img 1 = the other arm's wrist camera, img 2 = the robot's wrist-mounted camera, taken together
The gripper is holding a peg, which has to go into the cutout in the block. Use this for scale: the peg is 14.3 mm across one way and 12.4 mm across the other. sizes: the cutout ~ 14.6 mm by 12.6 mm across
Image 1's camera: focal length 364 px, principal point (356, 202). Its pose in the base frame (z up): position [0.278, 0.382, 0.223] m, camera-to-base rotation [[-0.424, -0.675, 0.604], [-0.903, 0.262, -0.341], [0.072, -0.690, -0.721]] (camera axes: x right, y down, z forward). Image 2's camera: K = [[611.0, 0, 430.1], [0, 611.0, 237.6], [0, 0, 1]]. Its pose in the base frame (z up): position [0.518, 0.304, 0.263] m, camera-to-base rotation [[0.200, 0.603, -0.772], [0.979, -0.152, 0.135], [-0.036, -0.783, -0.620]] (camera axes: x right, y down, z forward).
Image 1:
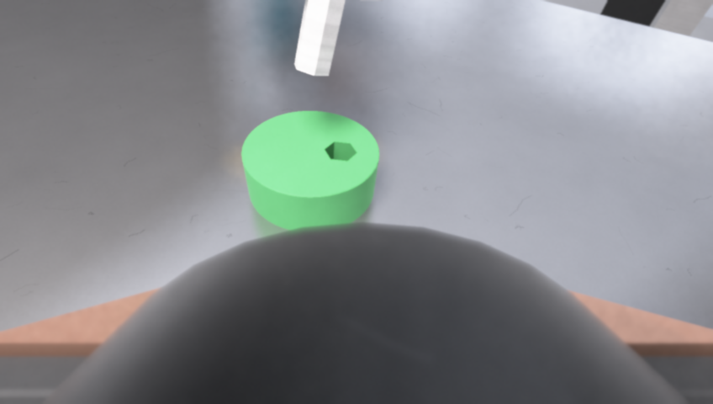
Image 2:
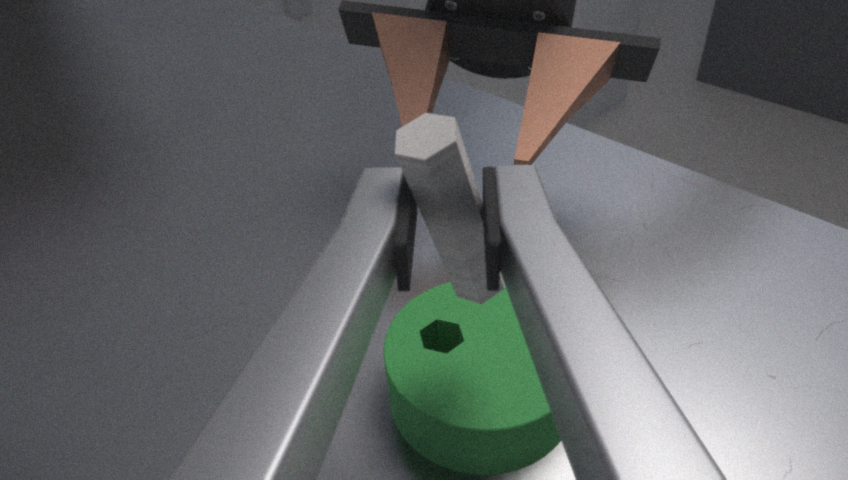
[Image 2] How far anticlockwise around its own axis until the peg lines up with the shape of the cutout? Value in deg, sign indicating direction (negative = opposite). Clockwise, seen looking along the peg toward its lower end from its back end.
14

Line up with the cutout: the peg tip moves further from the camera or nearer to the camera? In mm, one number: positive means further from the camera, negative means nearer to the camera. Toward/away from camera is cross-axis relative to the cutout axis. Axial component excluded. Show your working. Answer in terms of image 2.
Image 2: lower end at (480, 281), cutout at (441, 335)
Image 1: lower end at (311, 69), cutout at (340, 151)
Let g be the gap along the axis, d the offset away from image 2's camera, and s the offset to the right in image 2
s ≈ 10.9 mm
In image 2 it looks 13.5 mm out along the axis: 0.68 g + 0.74 d - 0.03 s = 13.5
In image 1 it looks 30.4 mm out along the axis: 0.78 g - 0.61 d - 0.13 s = 30.4
Solving: g = 32.2 mm, d = -10.9 mm
=> 10.9

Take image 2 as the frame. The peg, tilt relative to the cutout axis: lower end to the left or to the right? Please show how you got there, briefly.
Lower end at (480, 281)
50 mm back along its center line: (425, 137)
If it were straight, that would be at (483, 104)
The difference has a component of 57.7 px to the left
At about 4.91 px/mm, that's 57.7 / 4.91 = 11.8 mm
Its back end leans asin(11.8 / 50) = 14° that way, so its lower end points to the right
=> Right

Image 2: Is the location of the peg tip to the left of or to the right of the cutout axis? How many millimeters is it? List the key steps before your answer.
Lower end at (480, 281), cutout at (441, 335)
Gap along the axis ≈ 32.2 mm
Pushed straight in, it lands at (478, 363)
Its miss has a component of 36.5 px to the right
Scale that way ≈ 3.35 px/mm
Offset = 36.5 / 3.35 = 10.9 mm
=> 10.9 mm right

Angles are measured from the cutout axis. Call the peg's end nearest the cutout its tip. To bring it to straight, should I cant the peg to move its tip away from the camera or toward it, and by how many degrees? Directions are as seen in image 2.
Tip toward the camera, 11°
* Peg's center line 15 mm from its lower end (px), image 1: (319, 28)
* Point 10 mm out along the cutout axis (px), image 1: (341, 132)
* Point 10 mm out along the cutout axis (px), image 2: (440, 312)
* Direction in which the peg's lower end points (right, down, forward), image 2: [0.27, 0.63, 0.73]
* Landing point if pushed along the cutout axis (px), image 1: (312, 137)
